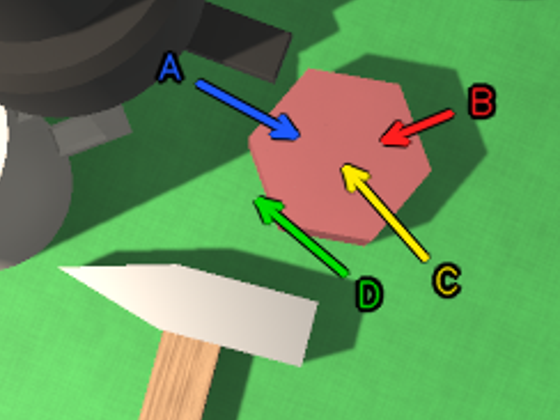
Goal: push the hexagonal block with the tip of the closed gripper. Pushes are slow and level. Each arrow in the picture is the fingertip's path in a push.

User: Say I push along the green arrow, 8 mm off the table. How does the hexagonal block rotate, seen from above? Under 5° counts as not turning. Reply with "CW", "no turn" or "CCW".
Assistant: CW
